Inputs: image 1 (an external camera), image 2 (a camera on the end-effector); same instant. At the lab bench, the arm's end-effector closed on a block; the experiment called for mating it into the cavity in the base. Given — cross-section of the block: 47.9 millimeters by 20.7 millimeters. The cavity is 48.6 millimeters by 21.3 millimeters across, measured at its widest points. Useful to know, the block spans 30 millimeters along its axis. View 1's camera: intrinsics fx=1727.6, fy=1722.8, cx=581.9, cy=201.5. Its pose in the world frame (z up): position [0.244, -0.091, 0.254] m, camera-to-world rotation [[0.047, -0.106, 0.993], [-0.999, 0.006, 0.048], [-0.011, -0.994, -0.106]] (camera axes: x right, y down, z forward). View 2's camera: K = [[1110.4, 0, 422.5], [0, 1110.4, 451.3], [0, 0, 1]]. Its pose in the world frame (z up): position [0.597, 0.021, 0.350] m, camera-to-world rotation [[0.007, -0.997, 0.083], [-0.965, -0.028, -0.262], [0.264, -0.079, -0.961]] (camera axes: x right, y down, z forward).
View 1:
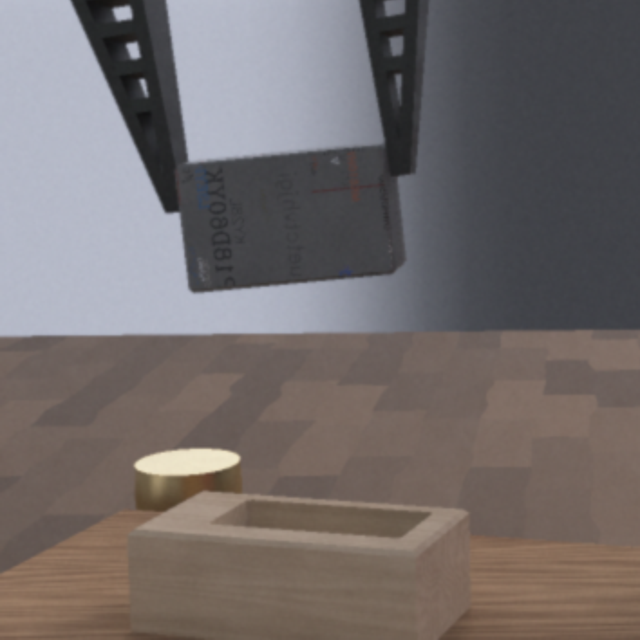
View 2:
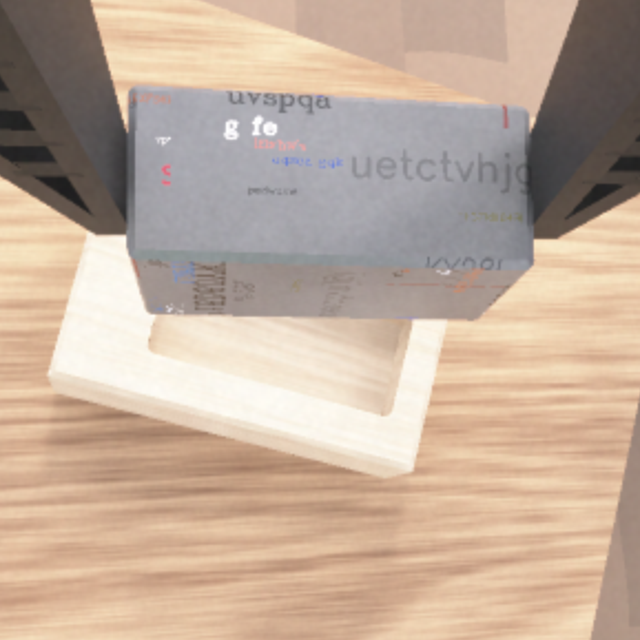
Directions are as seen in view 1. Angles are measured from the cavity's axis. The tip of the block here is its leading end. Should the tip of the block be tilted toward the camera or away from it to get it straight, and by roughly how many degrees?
Away from the camera, 2°
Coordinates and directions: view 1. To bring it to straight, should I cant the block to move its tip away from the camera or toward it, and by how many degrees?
Tip away from the camera, 2°
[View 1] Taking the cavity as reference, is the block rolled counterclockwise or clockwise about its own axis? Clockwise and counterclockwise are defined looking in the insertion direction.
Counterclockwise
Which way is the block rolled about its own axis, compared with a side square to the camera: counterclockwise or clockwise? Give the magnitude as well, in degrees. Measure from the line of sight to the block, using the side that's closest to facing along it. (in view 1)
Clockwise, 11 degrees
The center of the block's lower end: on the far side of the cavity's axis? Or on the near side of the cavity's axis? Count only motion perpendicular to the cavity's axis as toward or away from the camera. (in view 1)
Far side
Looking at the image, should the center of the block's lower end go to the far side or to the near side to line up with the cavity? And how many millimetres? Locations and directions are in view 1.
Near side, 2 mm
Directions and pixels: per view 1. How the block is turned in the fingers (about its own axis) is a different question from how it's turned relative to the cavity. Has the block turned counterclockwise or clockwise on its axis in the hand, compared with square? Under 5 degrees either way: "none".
none
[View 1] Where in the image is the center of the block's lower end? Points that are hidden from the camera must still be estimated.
(300, 278)
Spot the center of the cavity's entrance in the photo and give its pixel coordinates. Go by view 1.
(321, 518)
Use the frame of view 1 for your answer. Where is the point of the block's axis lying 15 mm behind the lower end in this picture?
(293, 215)
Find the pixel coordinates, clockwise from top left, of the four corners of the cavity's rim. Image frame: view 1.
(206, 523), (248, 499), (433, 512), (400, 538)
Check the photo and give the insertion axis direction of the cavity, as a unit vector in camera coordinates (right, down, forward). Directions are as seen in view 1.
[0.01, 0.99, 0.11]
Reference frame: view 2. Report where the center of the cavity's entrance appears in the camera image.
(284, 333)
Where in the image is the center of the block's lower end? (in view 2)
(316, 248)
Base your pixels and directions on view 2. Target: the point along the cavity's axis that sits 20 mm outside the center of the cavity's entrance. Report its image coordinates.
(300, 312)
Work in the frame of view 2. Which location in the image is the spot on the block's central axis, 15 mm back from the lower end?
(325, 216)
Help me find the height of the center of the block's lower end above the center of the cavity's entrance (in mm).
57 mm
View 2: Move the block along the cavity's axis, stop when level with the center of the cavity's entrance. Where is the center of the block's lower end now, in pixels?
(265, 323)
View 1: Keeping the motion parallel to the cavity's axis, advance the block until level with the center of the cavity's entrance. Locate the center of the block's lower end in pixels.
(307, 516)
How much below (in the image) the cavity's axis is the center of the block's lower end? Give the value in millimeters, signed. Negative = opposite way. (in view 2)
-2
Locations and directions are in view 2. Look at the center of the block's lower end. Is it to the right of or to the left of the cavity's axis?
Left
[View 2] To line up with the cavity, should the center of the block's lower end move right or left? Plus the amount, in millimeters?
Right, 4 mm
